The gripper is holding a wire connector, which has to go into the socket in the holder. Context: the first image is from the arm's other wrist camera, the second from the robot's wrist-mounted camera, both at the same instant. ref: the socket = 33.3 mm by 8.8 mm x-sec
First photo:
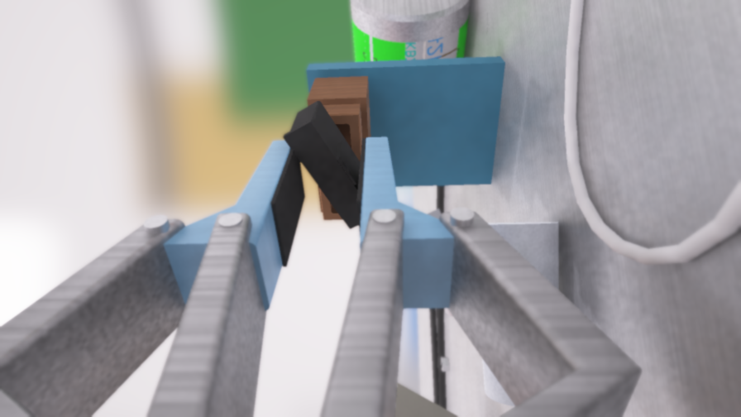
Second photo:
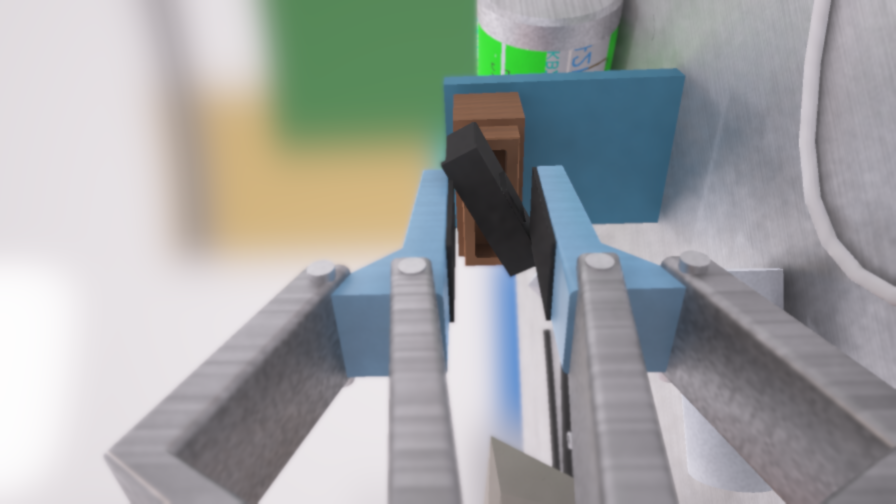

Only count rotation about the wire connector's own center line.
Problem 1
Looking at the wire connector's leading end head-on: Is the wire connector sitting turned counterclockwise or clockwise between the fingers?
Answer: Clockwise

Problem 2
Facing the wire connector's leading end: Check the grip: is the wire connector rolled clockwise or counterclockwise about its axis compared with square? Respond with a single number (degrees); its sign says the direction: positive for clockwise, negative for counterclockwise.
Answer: 27

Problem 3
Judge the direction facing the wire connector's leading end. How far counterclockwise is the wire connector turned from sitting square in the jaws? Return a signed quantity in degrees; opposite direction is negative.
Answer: -27

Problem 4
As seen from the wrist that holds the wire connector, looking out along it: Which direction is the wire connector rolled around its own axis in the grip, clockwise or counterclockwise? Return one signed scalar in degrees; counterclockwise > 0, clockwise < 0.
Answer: 27
